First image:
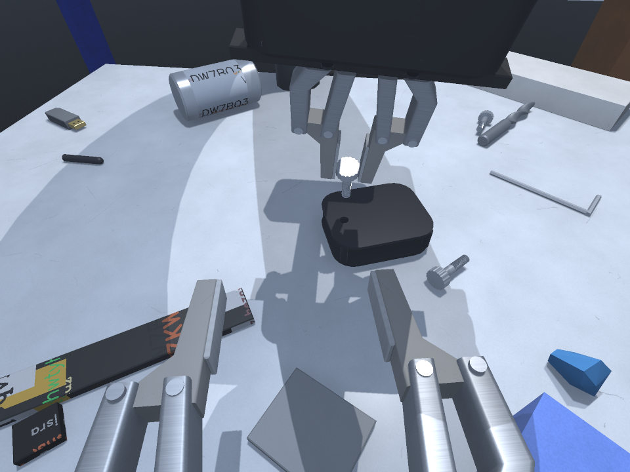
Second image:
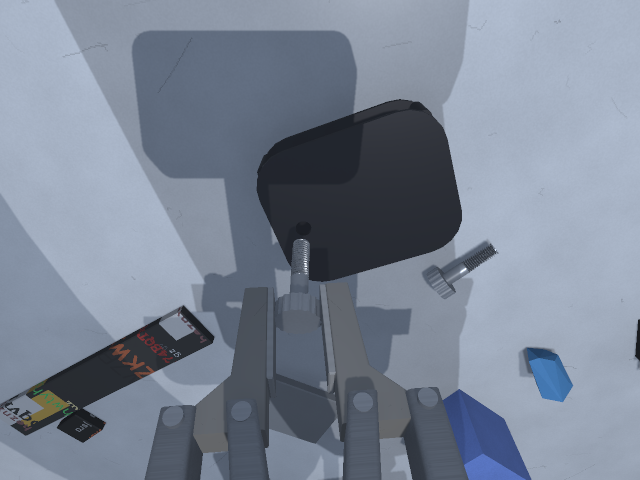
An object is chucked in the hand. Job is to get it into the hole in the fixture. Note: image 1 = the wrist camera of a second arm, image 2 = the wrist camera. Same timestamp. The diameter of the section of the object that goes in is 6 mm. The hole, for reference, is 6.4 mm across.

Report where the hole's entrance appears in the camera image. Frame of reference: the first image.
[344, 219]
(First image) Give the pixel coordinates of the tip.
[346, 194]
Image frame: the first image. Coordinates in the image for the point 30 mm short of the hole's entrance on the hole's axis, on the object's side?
[346, 185]
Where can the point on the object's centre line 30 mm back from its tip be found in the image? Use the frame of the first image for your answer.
[347, 167]
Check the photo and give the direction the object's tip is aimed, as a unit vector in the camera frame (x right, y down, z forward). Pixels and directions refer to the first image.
[0.05, 0.42, 0.91]
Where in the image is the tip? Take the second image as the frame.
[301, 243]
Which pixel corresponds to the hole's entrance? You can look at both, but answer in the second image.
[303, 228]
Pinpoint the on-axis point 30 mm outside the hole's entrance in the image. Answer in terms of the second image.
[300, 270]
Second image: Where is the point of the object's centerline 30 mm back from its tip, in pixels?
[297, 319]
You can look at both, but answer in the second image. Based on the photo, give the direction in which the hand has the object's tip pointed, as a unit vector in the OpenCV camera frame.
[0.01, -0.74, 0.67]
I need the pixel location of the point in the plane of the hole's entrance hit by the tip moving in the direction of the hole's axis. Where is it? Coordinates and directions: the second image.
[303, 218]
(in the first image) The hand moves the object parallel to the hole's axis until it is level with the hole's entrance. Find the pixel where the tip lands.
[344, 215]
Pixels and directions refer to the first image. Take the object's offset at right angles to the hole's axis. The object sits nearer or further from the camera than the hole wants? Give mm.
Further, 4 mm.
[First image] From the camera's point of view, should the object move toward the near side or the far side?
Toward the near side.
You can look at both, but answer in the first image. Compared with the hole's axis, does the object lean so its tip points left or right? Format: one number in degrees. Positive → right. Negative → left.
0
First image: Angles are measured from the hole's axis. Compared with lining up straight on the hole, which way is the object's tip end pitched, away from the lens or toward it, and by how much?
Away from the lens, 19°
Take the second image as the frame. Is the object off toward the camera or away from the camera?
toward the camera
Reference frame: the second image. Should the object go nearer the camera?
No
